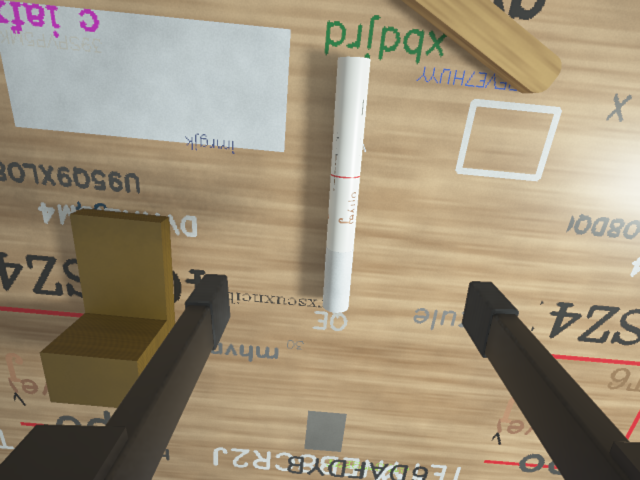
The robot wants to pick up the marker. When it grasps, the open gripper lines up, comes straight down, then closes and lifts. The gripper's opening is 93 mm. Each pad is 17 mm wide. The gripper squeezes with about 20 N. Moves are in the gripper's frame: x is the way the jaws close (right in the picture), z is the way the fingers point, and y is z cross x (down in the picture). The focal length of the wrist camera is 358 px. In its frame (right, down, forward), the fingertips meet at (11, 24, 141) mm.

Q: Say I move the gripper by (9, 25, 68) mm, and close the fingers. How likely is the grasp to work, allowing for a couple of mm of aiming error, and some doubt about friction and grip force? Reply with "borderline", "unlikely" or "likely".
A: borderline

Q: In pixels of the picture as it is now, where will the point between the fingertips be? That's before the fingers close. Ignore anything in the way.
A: (354, 278)
